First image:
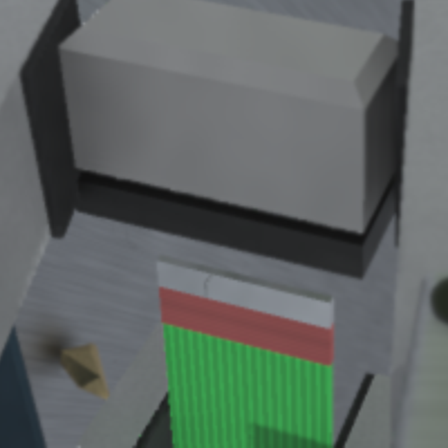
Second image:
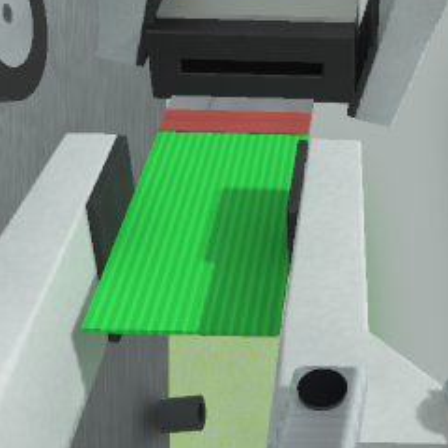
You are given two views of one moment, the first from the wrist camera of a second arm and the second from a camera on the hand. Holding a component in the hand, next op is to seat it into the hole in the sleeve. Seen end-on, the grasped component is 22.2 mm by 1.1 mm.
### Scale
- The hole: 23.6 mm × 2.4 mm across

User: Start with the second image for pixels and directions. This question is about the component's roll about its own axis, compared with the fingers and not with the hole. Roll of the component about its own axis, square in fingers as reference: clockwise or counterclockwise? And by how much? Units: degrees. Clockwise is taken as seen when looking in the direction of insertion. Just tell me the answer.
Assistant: 0°
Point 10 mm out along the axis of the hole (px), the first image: (243, 277)
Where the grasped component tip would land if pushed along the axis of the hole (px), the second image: (251, 68)
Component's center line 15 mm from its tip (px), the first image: (247, 371)
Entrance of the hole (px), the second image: (251, 68)
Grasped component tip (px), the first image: (243, 278)
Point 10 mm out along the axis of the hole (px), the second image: (243, 99)
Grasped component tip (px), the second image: (242, 100)
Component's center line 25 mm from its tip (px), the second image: (217, 196)
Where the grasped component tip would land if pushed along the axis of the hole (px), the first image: (240, 210)

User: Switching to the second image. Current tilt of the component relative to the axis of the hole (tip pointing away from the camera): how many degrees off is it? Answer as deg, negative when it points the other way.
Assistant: 0
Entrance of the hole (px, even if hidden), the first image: (240, 210)
